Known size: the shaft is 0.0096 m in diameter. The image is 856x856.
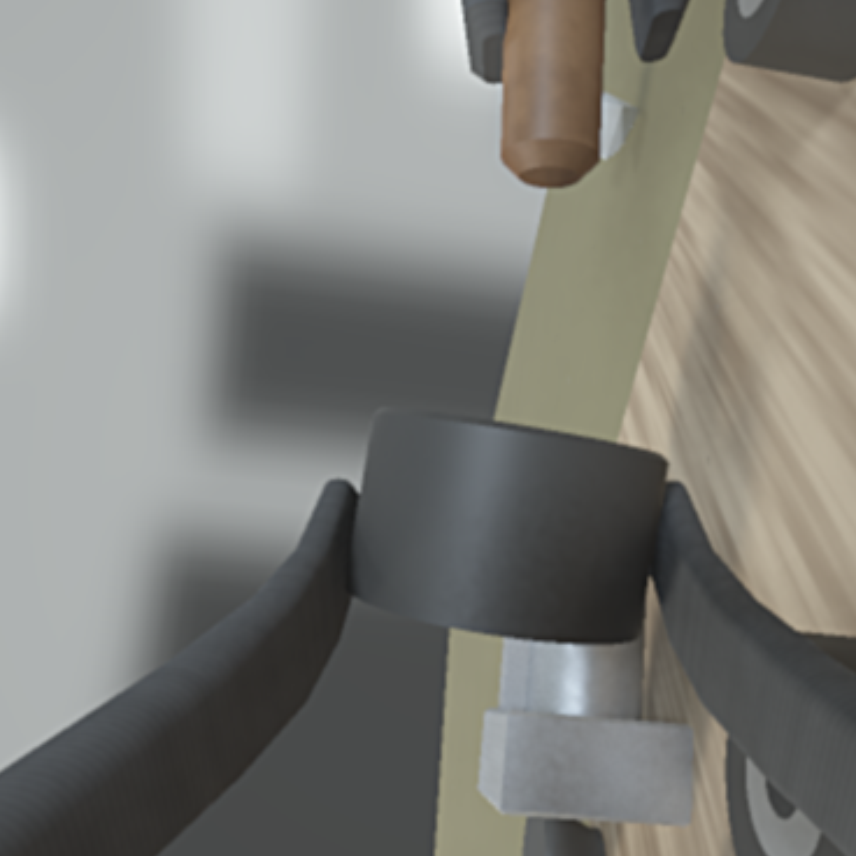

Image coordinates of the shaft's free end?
(549, 178)
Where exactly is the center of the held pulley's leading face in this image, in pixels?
(521, 433)
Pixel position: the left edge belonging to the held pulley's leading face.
(376, 409)
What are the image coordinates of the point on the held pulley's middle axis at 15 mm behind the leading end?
(501, 553)
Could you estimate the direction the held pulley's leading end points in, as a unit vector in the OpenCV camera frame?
[0.16, -0.99, -0.02]
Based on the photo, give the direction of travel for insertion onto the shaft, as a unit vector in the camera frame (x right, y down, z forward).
[0.03, -1.00, -0.02]
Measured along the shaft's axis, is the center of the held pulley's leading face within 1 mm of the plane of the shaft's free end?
No
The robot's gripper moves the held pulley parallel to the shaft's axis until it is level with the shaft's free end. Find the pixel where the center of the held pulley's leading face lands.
(528, 243)
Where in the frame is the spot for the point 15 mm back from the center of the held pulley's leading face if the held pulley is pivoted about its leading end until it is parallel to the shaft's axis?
(517, 554)
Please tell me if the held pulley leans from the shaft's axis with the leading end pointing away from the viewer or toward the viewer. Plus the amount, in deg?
0°
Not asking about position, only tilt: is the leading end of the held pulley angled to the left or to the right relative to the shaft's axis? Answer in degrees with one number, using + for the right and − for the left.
+8
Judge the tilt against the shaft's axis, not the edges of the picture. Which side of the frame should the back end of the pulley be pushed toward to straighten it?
Right
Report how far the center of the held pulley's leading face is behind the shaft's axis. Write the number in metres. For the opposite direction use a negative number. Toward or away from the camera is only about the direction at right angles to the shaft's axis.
+0.0226
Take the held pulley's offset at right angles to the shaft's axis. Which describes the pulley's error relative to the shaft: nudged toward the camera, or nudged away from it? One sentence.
It's nudged away from the camera.
